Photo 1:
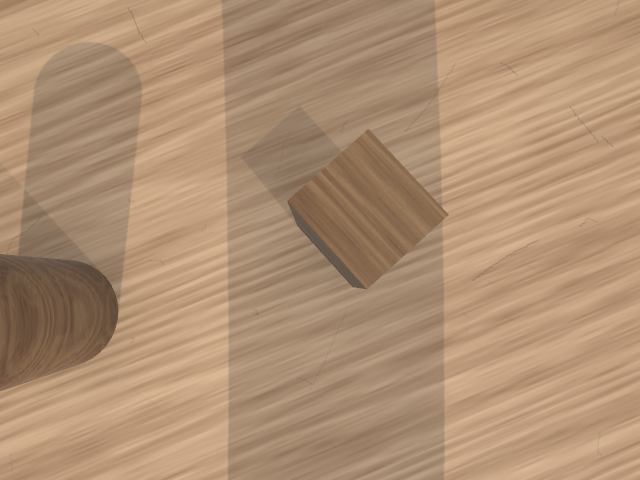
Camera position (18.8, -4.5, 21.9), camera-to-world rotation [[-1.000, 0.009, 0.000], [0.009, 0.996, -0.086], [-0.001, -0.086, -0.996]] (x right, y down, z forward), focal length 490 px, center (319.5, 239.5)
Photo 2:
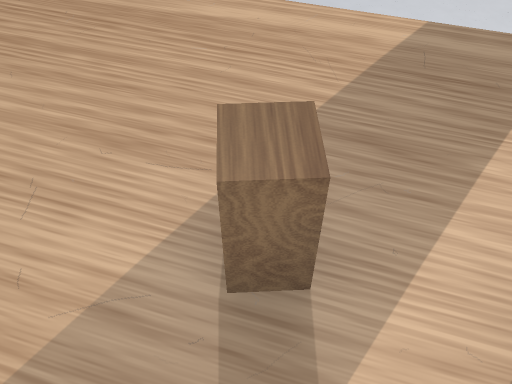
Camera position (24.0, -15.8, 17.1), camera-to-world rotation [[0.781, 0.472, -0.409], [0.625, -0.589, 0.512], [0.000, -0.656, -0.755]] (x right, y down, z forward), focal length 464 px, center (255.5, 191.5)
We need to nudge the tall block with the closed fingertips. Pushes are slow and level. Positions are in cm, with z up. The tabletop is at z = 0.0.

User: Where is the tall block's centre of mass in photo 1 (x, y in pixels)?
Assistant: (359, 221)
